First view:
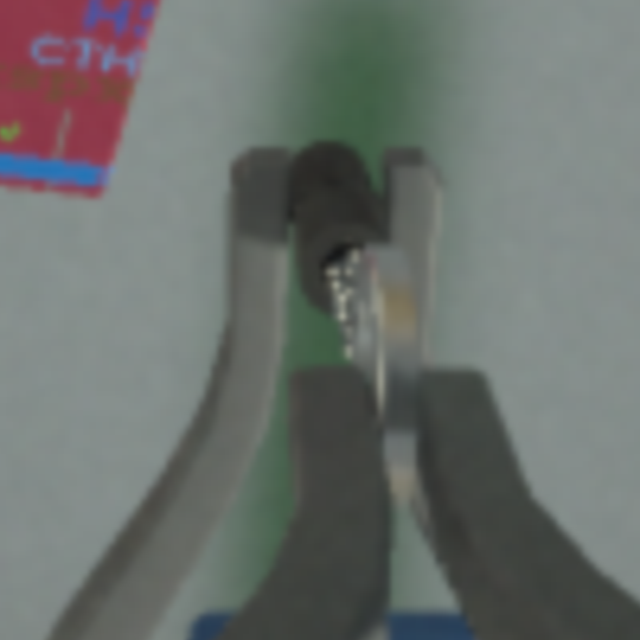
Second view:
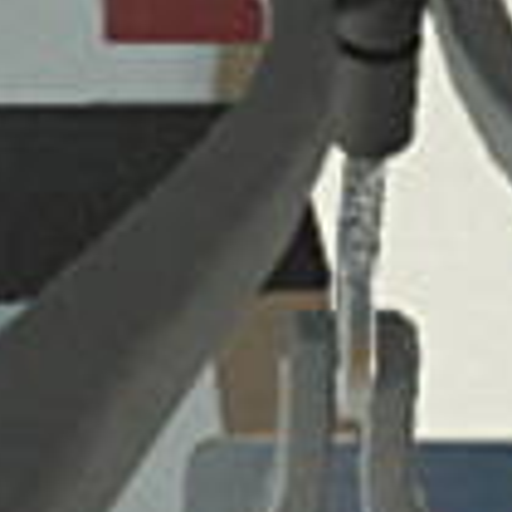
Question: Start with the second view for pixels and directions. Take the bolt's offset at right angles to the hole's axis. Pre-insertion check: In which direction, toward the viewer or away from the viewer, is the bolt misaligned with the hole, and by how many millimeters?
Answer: Away from the viewer, 2 mm
